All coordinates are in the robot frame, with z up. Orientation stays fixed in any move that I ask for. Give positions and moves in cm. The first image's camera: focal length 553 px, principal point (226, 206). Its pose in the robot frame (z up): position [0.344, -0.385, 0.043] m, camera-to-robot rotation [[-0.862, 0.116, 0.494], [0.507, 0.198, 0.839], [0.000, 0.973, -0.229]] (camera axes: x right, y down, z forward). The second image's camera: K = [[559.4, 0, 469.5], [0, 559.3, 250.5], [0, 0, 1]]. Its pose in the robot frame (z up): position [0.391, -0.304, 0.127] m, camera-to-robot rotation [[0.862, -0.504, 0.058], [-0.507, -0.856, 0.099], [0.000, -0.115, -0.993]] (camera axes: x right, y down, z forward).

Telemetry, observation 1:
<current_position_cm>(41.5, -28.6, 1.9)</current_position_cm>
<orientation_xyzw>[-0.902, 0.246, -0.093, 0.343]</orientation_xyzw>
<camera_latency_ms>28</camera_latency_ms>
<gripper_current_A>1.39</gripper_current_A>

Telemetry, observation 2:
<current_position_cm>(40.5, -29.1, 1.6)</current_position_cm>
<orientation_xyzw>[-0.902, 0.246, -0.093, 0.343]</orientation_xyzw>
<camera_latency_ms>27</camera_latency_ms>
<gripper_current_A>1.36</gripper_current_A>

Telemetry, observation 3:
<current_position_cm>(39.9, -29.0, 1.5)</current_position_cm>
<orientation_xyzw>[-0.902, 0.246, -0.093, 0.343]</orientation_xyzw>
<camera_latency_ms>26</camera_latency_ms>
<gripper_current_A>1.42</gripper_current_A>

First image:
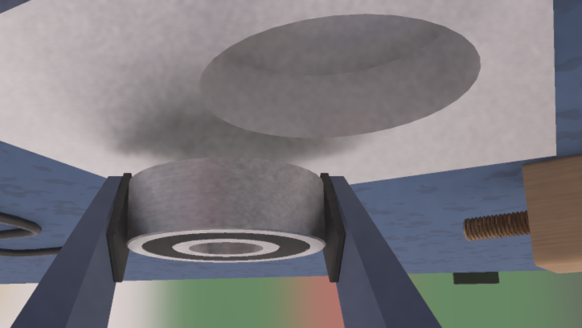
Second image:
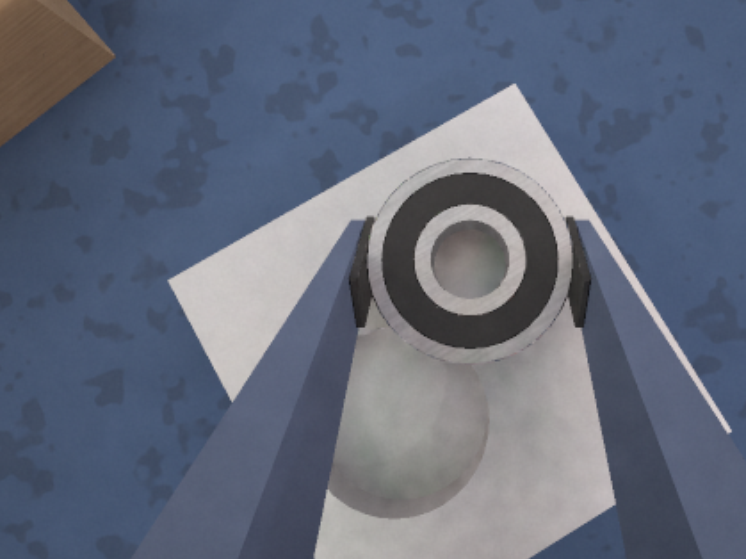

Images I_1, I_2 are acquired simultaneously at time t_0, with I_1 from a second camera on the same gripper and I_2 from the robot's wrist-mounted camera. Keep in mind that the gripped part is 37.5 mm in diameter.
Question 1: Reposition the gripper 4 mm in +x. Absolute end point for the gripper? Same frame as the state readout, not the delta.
(40.3, -29.0, 1.5)
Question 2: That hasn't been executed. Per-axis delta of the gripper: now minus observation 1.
(-1.6, -0.4, -0.4)
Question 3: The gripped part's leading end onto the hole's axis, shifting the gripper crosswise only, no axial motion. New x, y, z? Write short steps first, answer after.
Now at (39.9, -29.0, 1.5)
Move by (-2.9, -2.0, 0.0)
x: 39.9 - 2.9 = 37.0
y: -29.0 - 2.0 = -31.0
z: 1.5 + 0.0 = 1.5
So: (37.0, -31.0, 1.5)
